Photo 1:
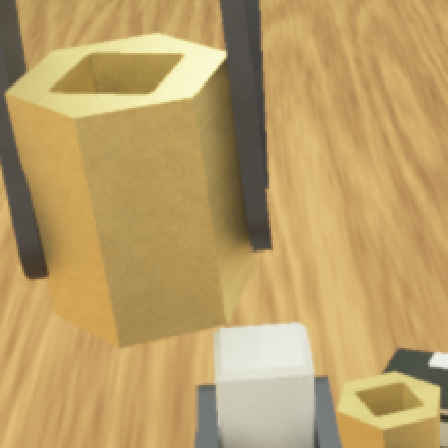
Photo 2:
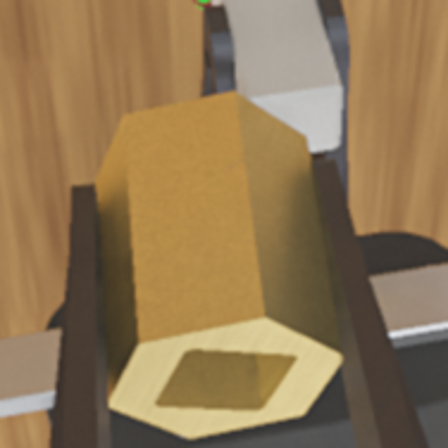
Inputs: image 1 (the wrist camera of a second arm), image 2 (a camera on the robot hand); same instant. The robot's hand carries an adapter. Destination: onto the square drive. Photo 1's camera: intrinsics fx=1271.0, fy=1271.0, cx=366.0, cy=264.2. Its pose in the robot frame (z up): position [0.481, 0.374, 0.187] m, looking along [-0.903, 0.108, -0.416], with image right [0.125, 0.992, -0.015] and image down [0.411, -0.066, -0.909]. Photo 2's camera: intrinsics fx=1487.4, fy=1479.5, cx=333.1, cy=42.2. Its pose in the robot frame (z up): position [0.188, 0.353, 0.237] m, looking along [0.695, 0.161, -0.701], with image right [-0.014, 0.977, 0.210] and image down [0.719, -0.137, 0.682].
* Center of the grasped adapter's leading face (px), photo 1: [157, 293]
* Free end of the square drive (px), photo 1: [261, 345]
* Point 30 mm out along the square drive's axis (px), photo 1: [250, 134]
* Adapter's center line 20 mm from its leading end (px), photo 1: [133, 156]
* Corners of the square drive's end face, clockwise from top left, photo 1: [219, 328], [299, 322], [305, 364], [221, 370]
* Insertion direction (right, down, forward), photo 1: [0.01, 0.88, 0.47]
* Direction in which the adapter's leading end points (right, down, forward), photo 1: [0.07, 0.86, 0.50]
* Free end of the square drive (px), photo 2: [295, 128]
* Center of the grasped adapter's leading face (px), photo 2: [200, 156]
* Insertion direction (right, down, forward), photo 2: [-0.21, -0.72, 0.66]
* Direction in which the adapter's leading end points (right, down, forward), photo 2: [-0.14, -0.75, 0.64]
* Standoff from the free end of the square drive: 6 mm
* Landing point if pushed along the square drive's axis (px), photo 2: [193, 119]
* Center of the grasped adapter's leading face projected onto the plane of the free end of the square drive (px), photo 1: [161, 333]
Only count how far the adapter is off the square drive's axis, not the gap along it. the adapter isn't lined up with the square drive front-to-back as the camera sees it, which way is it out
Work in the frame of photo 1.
back, away from the camera
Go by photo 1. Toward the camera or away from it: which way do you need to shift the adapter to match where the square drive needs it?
Toward
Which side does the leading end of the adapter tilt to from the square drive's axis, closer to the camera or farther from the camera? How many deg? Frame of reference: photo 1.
2° farther
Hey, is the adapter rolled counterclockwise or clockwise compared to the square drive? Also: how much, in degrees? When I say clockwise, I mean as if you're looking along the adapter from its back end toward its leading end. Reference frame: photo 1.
19° clockwise
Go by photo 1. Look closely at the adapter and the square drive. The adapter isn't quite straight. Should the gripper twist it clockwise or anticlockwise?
anticlockwise
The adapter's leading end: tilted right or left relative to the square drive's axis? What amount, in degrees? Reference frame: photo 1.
4° right
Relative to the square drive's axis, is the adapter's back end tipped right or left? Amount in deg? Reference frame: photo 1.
4° left
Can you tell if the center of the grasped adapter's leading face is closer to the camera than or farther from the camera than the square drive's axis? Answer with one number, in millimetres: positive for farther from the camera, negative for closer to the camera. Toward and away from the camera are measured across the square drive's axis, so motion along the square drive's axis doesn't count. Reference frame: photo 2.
-7
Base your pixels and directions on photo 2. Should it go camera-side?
No.
